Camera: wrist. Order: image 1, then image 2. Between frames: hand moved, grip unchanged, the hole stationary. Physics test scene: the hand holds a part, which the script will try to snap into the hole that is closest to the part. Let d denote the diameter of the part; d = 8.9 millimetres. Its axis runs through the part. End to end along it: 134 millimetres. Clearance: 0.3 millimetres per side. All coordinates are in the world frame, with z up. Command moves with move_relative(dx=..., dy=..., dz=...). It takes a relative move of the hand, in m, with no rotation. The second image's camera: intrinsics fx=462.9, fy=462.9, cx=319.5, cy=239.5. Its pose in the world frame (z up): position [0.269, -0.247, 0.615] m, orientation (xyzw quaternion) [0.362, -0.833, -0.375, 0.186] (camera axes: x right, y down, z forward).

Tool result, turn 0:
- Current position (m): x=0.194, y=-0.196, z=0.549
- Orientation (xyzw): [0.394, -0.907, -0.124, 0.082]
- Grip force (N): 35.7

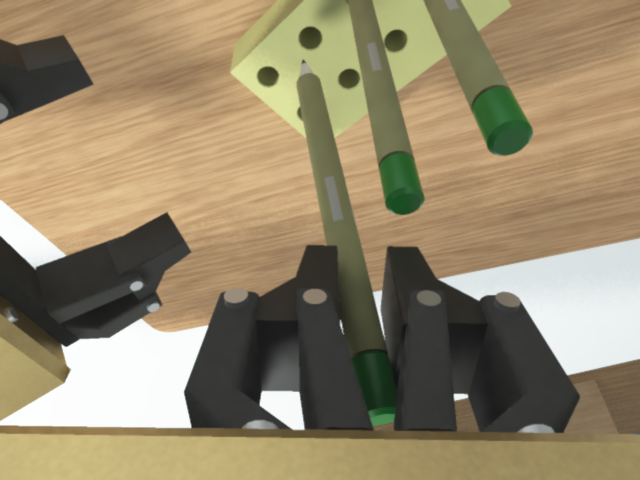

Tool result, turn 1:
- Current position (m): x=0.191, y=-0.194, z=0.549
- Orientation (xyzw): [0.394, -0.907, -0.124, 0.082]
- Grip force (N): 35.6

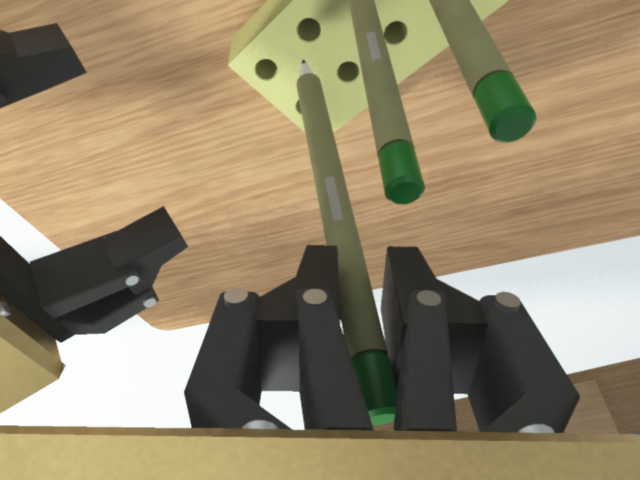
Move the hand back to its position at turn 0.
move_relative(dx=0.003, dy=-0.002, dz=0.000)
